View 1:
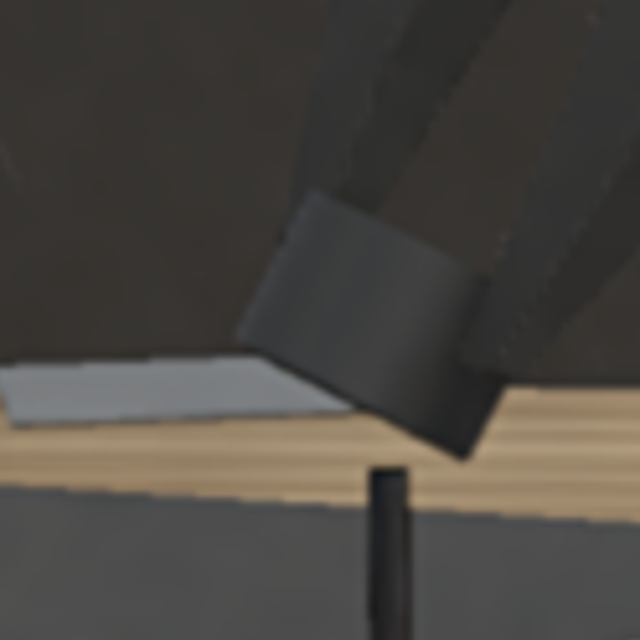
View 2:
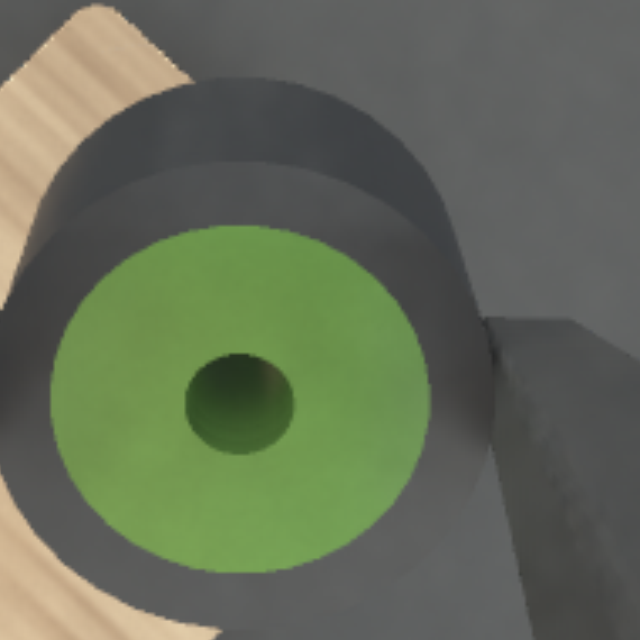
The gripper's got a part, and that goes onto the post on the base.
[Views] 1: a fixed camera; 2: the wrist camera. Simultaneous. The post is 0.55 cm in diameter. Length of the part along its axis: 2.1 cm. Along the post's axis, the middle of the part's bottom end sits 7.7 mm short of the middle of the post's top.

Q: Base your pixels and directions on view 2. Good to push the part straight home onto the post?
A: No. Tilt the part's rear end 9° right and 28° up in the image, pivoting on its leading end. Move the part 3.8 mm left and 2.8 mm down in the image. Then push it straight on.
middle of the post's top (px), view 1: (388, 469)
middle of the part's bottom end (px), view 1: (349, 405)
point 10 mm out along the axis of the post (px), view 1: (386, 388)
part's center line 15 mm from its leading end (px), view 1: (406, 294)
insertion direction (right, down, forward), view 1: [0.01, 0.96, 0.28]
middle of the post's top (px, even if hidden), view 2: (176, 333)
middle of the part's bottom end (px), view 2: (241, 285)
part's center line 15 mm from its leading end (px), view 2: (240, 367)
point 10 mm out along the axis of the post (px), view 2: (194, 319)
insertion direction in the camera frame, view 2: [-0.15, 0.20, 0.97]
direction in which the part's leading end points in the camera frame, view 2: [0.02, -0.28, 0.96]
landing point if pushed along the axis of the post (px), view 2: (225, 297)
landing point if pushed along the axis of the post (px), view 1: (350, 468)
